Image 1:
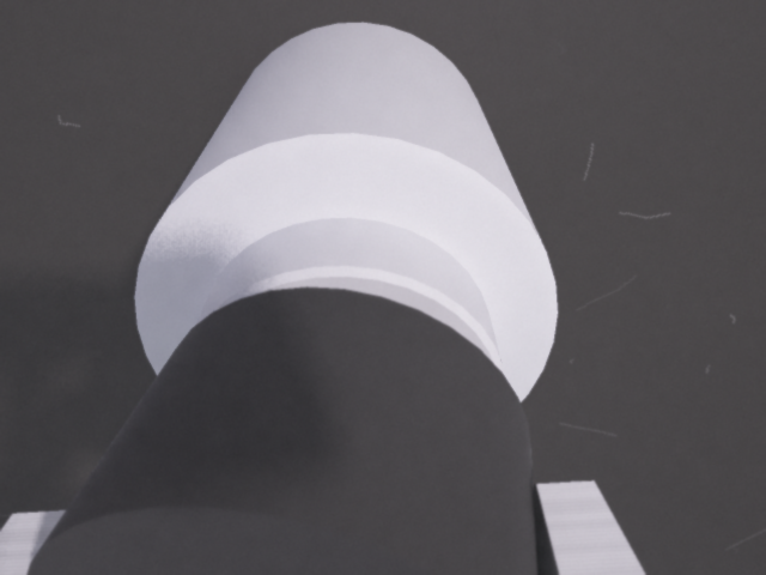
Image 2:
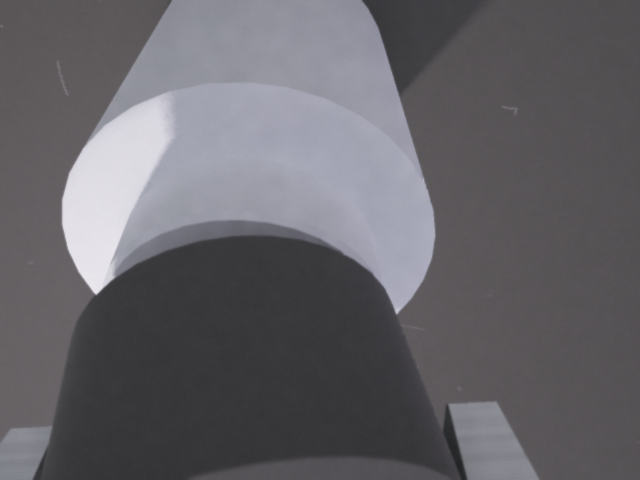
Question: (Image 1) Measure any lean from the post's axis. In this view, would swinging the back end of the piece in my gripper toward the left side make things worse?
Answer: Yes
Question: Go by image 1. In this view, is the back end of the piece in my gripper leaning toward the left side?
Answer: Yes
